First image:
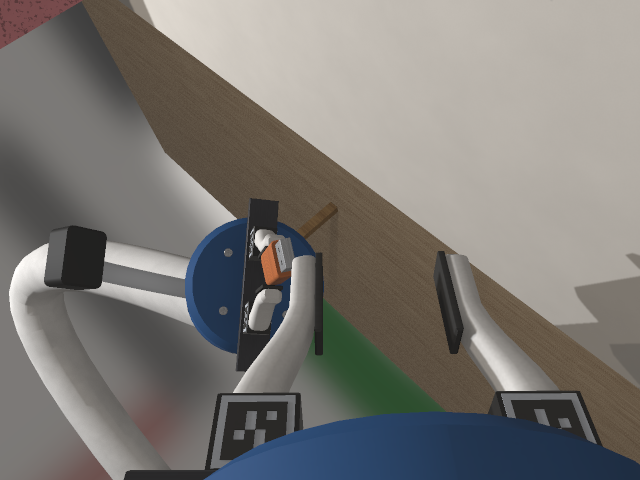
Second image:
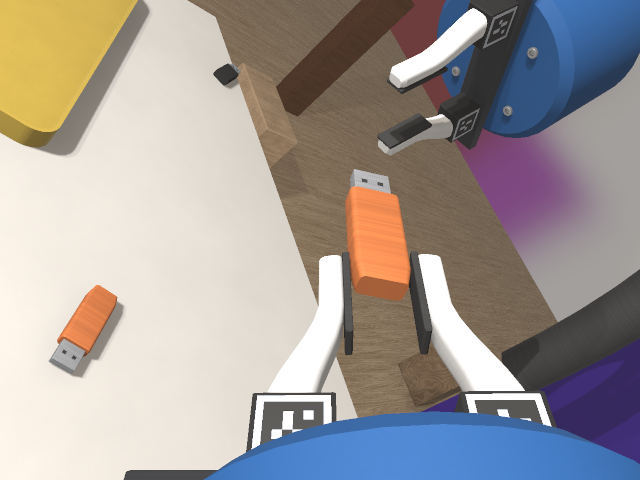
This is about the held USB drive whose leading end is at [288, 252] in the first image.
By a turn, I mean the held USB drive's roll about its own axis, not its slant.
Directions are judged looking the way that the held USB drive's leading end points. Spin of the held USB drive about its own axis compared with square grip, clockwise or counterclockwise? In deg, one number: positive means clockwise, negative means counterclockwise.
+16
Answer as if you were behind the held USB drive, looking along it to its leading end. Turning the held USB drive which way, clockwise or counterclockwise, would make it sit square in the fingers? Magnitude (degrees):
Counterclockwise, 16 degrees
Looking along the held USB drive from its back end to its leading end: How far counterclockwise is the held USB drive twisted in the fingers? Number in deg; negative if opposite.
-16
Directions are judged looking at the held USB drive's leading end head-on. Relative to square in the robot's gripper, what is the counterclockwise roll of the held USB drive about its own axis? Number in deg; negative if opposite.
+16
